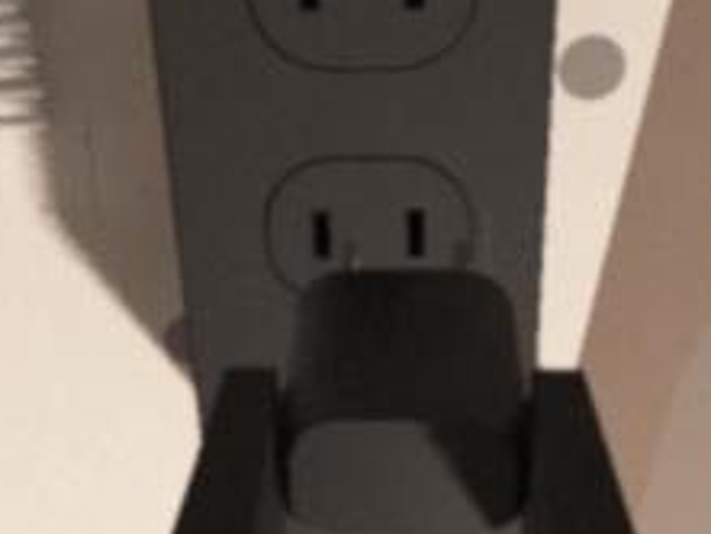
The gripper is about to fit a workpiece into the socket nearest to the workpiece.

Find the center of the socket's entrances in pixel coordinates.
(368, 234)
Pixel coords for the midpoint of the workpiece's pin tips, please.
(404, 262)
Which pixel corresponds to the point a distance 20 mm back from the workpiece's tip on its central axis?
(403, 354)
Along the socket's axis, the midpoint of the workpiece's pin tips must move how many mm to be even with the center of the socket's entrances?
22.9 mm
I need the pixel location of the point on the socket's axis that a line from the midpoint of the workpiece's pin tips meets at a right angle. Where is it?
(363, 321)
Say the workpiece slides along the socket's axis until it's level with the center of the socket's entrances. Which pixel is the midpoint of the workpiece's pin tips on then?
(404, 180)
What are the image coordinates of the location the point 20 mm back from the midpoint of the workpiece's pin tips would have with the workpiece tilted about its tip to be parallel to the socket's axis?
(403, 354)
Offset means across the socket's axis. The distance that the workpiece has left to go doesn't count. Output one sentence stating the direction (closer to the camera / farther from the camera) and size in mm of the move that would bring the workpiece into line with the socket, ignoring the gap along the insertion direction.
Move it 8.1 mm farther from the camera.
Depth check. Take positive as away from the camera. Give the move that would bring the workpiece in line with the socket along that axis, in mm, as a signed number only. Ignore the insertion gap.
+8.1
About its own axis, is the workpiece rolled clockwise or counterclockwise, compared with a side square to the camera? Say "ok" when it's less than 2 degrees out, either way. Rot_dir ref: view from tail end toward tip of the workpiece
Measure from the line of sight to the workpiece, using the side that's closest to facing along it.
ok
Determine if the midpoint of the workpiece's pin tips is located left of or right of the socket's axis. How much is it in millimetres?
4.6 mm right
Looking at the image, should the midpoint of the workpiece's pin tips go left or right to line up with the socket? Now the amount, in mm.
4.6 mm left
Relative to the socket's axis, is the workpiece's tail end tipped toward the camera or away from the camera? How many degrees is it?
0 degrees
